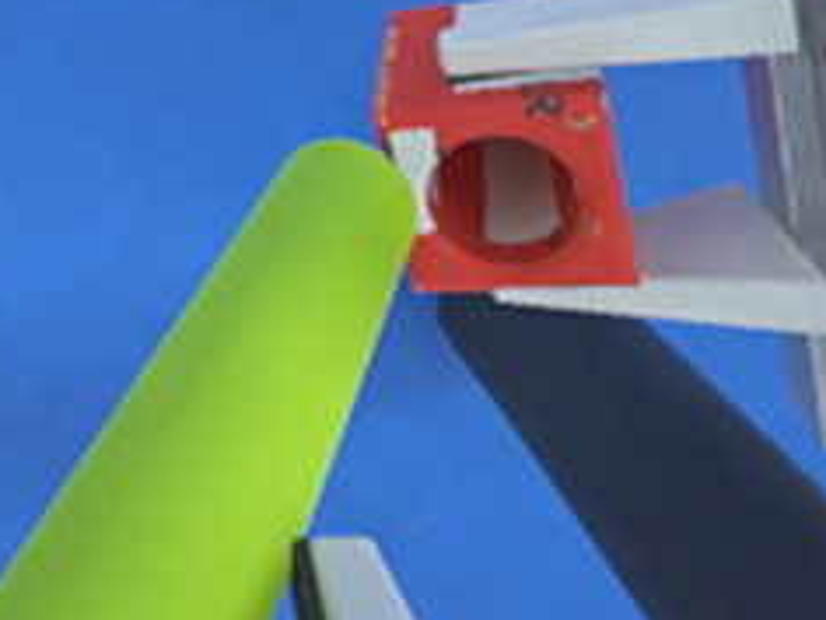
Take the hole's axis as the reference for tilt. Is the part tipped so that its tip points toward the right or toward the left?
Its tip points toward the right.
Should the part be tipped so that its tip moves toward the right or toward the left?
Its tip should move toward the left.
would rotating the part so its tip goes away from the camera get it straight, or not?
no
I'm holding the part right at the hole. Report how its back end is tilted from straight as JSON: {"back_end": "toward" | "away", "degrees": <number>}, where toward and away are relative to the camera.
{"back_end": "toward", "degrees": 4}
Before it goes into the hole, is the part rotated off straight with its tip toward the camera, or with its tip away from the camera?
It's rotated with its tip away from the camera.
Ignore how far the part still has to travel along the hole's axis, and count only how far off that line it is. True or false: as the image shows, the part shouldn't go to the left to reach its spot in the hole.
True
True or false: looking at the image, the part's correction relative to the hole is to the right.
True
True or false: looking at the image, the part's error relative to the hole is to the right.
False
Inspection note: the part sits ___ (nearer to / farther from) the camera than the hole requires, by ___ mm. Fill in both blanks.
Nearer to, 4 mm
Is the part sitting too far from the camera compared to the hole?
No
